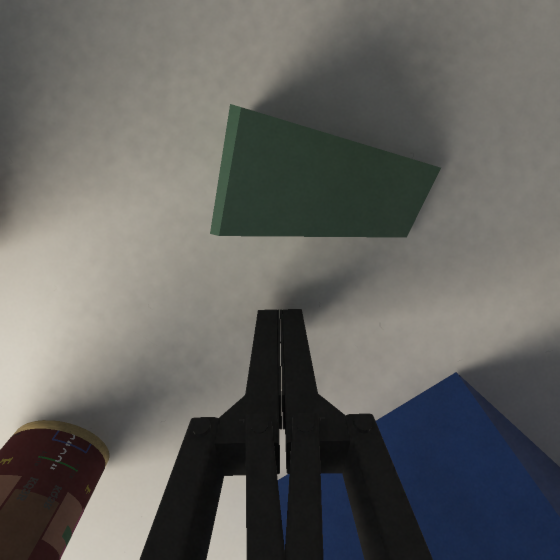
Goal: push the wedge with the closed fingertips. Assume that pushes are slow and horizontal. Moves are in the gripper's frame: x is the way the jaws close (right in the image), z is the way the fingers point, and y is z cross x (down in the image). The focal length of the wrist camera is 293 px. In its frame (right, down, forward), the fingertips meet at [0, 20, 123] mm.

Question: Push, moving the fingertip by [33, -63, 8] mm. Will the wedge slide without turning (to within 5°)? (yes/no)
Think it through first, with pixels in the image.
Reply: The push goes from [280, 326] to [381, 162].
In the image, it goes mostly up.
The center of mass is at [313, 179]. Projected to the push's height, it's at [310, 175].
The push's line passes right of the center of mass.
Pushing up, right of the center of mass, turns it counterclockwise.
Answer: no

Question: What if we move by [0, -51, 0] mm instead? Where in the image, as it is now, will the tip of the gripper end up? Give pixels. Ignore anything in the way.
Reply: [277, 212]

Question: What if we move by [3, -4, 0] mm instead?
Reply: [286, 320]

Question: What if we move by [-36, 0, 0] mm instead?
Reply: [195, 328]

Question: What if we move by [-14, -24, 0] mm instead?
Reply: [241, 280]
